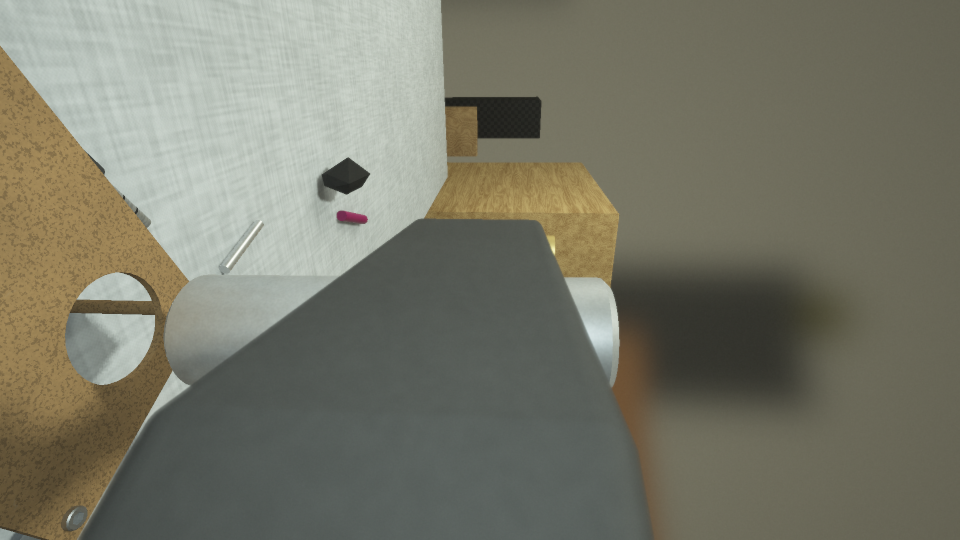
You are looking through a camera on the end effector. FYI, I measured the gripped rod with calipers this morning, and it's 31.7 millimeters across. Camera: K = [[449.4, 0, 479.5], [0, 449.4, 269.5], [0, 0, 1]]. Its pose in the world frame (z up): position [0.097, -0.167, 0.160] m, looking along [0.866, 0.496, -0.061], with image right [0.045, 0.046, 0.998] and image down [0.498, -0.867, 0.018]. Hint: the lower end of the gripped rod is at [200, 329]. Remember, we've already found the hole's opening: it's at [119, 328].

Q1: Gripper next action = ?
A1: It's lined up and straight, so push it straight in.
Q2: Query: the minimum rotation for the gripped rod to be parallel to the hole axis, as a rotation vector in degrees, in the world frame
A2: [0, 0, 0]
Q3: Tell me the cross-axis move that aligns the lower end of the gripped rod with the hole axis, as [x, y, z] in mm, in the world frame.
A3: [-0.2, -0.2, 0.0]
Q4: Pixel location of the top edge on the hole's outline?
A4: [127, 272]
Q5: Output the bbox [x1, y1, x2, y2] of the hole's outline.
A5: [65, 272, 162, 385]
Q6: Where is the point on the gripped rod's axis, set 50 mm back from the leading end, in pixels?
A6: [370, 332]
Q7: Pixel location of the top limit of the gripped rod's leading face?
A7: [205, 282]
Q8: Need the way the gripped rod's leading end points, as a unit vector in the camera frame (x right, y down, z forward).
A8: [-1.00, -0.01, 0.06]
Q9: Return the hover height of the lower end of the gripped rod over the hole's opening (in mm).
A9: 24 mm
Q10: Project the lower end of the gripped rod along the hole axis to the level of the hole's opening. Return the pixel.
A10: [120, 327]
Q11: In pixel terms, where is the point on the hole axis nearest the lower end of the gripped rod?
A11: [199, 330]
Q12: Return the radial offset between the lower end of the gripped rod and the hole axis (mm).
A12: 0 mm
